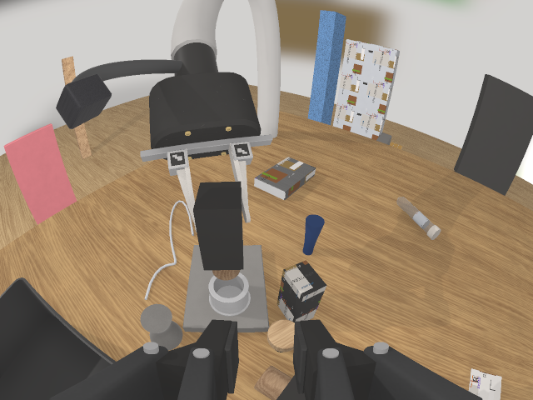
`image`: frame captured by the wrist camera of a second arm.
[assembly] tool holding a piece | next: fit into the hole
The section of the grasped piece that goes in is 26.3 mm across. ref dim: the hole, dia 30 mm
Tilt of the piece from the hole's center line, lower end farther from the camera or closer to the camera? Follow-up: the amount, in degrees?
4 degrees closer
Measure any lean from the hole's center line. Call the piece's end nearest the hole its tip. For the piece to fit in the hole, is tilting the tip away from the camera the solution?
Yes
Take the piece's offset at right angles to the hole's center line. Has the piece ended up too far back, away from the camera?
Yes
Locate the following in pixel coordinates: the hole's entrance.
[228, 285]
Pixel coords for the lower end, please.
[226, 270]
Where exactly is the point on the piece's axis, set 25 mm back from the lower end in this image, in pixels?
[224, 251]
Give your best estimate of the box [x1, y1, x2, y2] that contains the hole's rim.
[213, 273, 243, 298]
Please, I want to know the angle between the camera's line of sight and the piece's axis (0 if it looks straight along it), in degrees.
42
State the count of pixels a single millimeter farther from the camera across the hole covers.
0.8
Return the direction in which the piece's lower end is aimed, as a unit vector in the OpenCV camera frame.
[-0.03, 0.84, 0.54]
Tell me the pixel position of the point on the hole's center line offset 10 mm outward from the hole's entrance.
[228, 279]
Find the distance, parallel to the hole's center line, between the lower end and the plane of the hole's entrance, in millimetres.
17 mm
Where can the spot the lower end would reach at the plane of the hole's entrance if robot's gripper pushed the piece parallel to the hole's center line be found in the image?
[227, 280]
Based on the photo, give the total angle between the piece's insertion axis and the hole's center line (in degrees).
4
